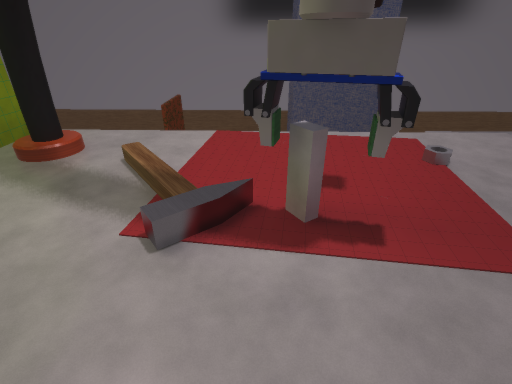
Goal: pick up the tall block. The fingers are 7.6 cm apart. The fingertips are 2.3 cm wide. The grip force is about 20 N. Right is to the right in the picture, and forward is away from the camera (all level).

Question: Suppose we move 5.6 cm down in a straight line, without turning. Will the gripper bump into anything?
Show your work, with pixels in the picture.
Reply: Path of the gripper's tip: [320, 146] to [314, 203]
Height above the table: 7.3 cm to 1.7 cm
After 3.8 cm, the body of the gripper hits the tall block at [319, 125].
Answer: Yes.
